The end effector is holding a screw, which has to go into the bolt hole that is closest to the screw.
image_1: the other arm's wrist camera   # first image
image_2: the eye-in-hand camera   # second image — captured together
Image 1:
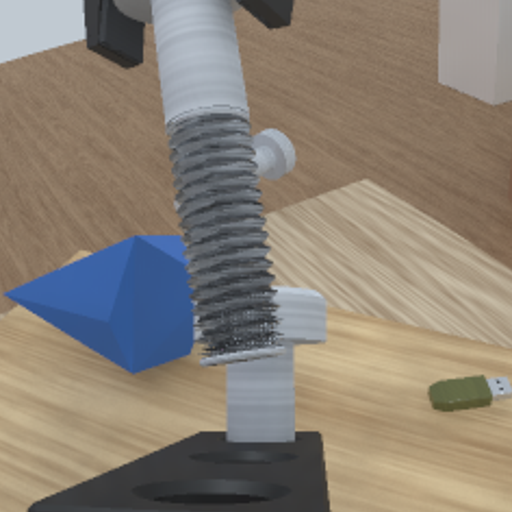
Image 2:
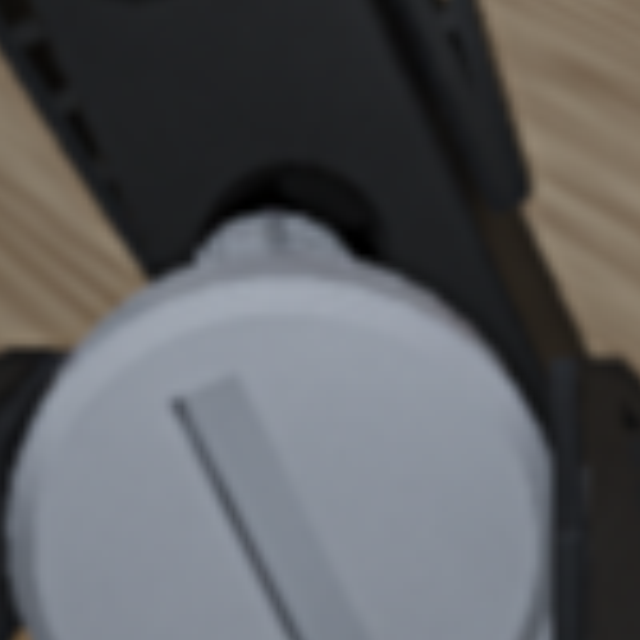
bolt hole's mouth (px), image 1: (243, 456)
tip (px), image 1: (243, 360)
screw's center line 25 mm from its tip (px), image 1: (226, 248)
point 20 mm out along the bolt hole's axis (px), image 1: (243, 364)
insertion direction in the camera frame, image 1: [0.00, 0.99, -0.10]
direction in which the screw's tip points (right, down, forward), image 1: [0.16, 0.98, -0.10]
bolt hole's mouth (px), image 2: (294, 255)
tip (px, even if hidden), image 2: (272, 294)
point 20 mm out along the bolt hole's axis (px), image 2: (275, 293)
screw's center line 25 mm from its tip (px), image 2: (274, 334)
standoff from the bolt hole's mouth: 21.0 mm
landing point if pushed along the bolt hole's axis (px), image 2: (293, 254)
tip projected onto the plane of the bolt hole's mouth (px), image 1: (243, 456)
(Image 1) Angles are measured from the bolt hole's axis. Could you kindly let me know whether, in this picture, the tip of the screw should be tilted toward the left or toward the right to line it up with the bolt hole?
The tip should be tilted toward the left.
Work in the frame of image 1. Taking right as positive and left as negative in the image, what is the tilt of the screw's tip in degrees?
9°
